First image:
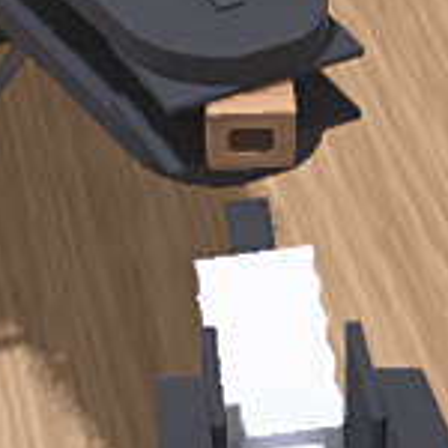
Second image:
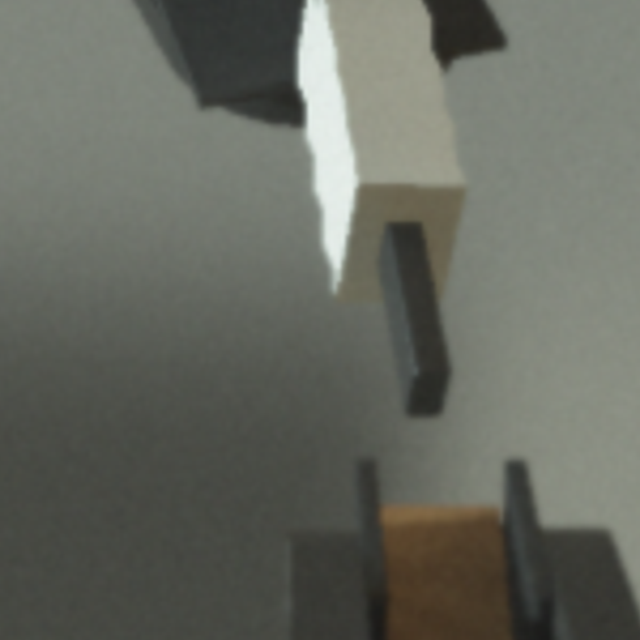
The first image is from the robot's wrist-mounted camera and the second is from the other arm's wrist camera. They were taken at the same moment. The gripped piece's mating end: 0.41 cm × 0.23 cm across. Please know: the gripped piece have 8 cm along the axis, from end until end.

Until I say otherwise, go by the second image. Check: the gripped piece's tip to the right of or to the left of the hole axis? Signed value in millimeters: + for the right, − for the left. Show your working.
Tip at (428, 394), hole at (433, 553)
Gap along the axis ≈ 10.5 mm
Pushed straight in, it lands at (437, 540)
Its miss has a component of 4.3 px to the right
Scale that way ≈ 18.3 px/mm
Offset = 4.3 / 18.3 = 0.2 mm
Answer: 0.2
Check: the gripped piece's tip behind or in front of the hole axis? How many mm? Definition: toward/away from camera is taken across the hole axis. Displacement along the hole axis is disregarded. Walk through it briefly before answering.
The second image: tip at (428, 394), hole at (433, 553)
The first image: tip at (247, 209), hole at (251, 140)
Let g be the gap along the axis, d the offset away from the second image's camera, and s the offset to the right in the second image
s ≈ 0.2 mm
In the second image it looks 9.0 mm out along the axis: 0.8 g - 0.6 d = 9.0
In the first image it looks -1.1 mm across the axis (right is positive): 0.98 d - 0.18 s = -1.1
Solving: g = 10.4 mm, d = -1.1 mm
Answer: 1.1 mm in front
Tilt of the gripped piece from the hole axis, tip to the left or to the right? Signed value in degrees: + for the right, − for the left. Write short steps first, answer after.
Tip at (428, 394)
30 mm back along its center line: (363, 54)
If it were straight, that would be at (406, 47)
The difference has a component of 44.1 px to the left
At about 15.16 px/mm, that's 44.1 / 15.16 = 2.9 mm
Its rear end leans asin(2.9 / 30) = 6° that way, so its tip points to the right
Answer: 6
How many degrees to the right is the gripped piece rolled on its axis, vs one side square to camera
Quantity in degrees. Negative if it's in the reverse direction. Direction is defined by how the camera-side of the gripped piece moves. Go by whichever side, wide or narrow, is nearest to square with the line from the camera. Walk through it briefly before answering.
Across its tip, its midline runs from (408, 394) to (448, 394)
Square to the camera, that would run from (408, 398) to (448, 390)
So it's rolled about 16° to the right
Answer: 16
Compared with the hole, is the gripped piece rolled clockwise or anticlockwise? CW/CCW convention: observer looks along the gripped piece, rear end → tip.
anticlockwise
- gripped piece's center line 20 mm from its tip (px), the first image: (266, 340)
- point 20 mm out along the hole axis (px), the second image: (417, 286)
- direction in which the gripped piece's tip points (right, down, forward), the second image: [0.10, 0.67, -0.74]
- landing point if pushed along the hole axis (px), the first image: (240, 142)
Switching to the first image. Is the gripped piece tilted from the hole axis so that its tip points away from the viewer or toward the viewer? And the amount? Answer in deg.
5° away
